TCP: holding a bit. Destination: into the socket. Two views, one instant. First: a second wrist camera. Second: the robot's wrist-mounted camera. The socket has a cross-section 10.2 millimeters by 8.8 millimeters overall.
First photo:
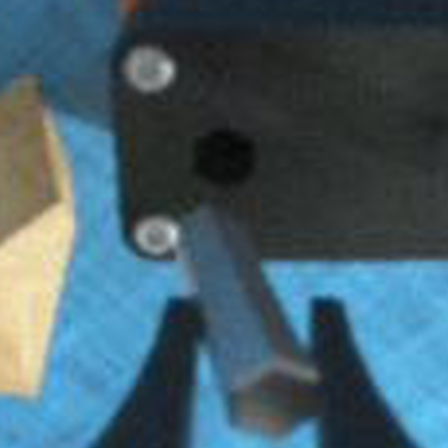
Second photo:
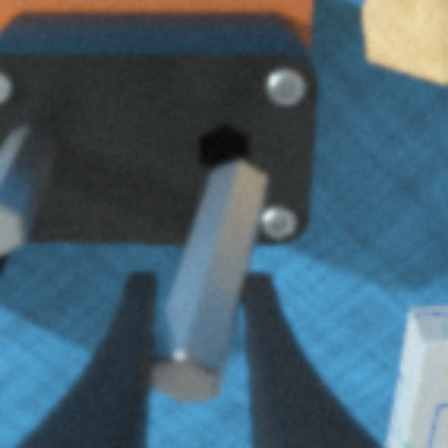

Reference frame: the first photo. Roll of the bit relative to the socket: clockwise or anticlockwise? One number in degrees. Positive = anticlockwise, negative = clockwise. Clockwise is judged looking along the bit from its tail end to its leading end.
0
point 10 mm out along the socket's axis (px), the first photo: (221, 193)
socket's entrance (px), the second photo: (224, 150)
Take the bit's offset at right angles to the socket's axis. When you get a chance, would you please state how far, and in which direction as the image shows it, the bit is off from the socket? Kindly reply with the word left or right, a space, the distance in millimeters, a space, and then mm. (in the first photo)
left 1.5 mm
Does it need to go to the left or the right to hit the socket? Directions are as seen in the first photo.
right
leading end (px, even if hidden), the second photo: (240, 184)
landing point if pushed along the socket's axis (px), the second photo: (235, 137)
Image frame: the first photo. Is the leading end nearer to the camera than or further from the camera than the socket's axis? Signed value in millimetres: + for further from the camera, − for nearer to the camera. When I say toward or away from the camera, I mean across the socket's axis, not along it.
2.6
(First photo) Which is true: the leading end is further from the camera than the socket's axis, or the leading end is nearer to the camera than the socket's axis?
further
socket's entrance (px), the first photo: (224, 158)
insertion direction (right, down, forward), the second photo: [-0.01, -0.34, 0.94]
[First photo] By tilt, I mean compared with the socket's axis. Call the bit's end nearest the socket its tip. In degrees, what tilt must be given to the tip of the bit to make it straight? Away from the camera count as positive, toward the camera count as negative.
-9°
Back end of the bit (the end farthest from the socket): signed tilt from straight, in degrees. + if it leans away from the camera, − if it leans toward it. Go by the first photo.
-9°
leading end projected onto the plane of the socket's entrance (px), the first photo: (211, 174)
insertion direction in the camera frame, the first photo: [-0.01, -0.35, 0.94]
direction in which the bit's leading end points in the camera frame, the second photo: [0.20, -0.46, 0.86]
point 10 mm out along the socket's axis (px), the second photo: (226, 177)
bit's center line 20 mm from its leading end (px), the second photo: (214, 274)
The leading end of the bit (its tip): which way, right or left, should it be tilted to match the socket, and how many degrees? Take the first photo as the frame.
Right, 11°
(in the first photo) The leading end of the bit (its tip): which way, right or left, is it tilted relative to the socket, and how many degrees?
Left, 11°
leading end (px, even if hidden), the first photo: (206, 237)
